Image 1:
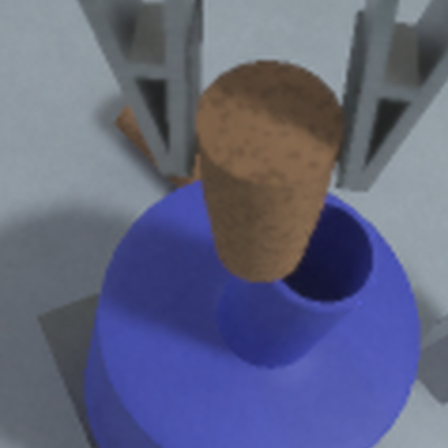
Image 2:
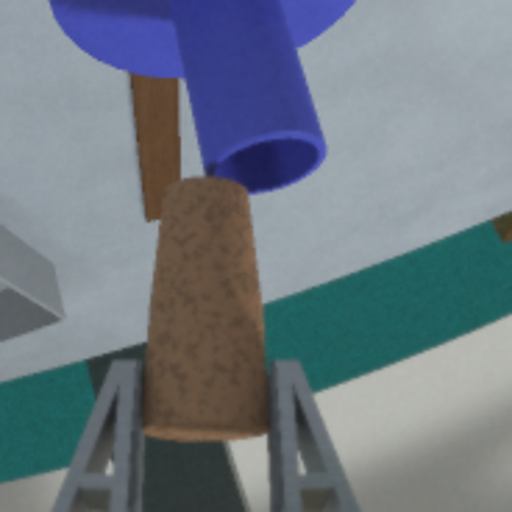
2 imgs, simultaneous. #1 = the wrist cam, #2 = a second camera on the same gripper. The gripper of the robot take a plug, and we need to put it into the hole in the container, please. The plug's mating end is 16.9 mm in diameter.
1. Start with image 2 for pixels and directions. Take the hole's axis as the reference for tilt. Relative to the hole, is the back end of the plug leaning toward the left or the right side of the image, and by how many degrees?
Toward the left side, 10 degrees
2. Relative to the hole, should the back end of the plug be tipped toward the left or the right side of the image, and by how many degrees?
Toward the right side, 10 degrees
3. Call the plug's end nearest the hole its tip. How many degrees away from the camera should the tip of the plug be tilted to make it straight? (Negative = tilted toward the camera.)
-3°
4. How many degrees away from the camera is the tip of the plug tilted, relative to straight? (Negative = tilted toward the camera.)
3°
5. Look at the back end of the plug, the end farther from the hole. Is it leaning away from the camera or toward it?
Toward it
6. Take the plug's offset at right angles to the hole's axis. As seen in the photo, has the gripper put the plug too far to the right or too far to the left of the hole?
It has put it too far to the left.
